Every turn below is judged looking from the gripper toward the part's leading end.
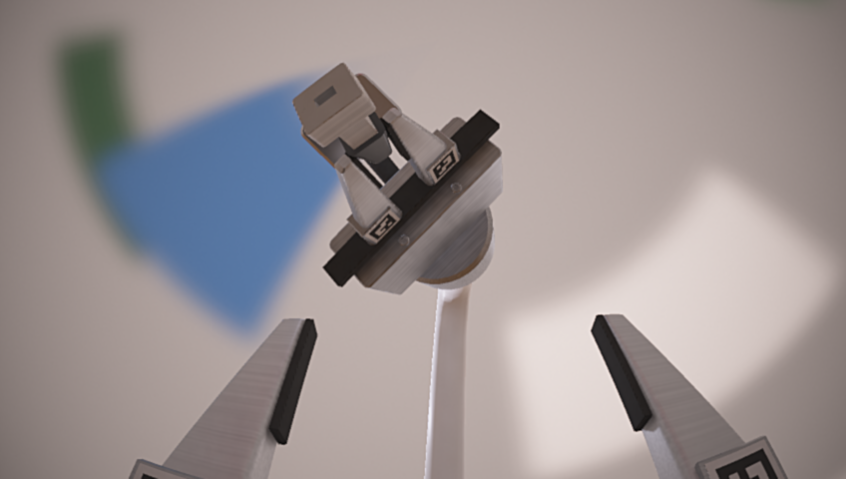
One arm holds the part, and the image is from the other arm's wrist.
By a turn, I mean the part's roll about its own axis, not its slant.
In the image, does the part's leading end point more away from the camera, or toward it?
Toward
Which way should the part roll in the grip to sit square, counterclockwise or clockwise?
Clockwise
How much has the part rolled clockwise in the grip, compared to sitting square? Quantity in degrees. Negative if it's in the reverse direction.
-14.7
